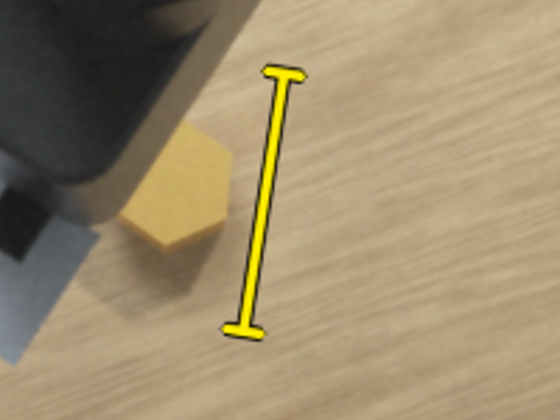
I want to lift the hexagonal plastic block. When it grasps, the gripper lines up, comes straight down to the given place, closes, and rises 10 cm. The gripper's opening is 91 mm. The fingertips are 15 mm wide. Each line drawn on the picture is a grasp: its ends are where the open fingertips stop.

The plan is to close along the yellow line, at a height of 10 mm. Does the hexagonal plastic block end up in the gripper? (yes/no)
no
